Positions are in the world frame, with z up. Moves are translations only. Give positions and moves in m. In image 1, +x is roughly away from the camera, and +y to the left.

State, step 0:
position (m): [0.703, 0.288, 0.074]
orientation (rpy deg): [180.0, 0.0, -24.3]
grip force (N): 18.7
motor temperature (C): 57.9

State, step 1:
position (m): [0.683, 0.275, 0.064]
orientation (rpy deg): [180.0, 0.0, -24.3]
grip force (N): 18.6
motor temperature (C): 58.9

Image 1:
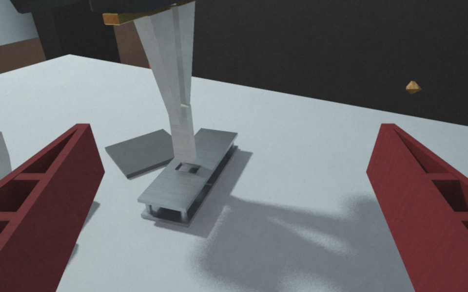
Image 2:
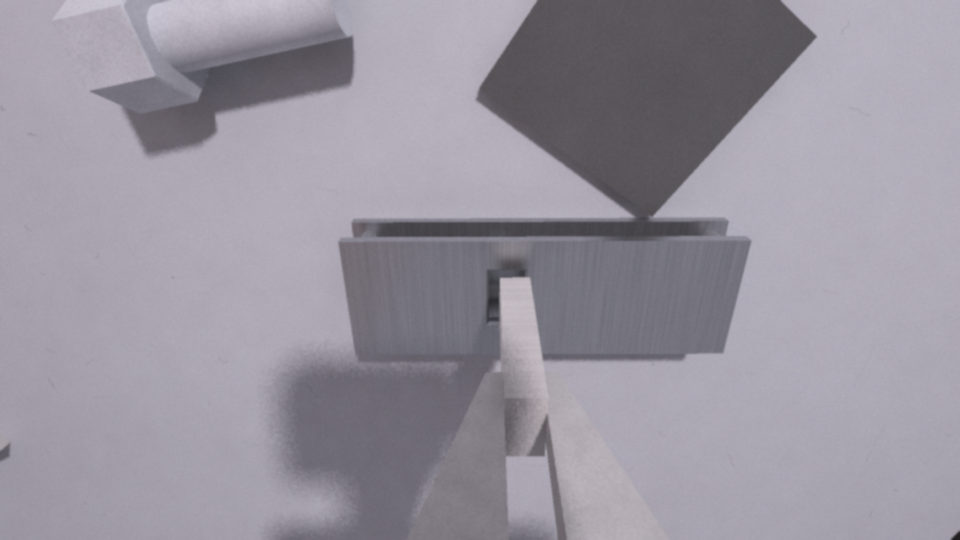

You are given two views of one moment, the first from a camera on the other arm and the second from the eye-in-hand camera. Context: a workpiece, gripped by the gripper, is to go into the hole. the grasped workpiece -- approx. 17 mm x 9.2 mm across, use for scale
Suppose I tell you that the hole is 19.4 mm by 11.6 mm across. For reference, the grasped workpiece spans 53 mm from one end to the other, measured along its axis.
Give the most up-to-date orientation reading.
[180.0, 0.0, -24.3]

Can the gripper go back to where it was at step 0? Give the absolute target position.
[0.703, 0.288, 0.074]

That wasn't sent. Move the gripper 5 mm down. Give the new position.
[0.683, 0.275, 0.059]
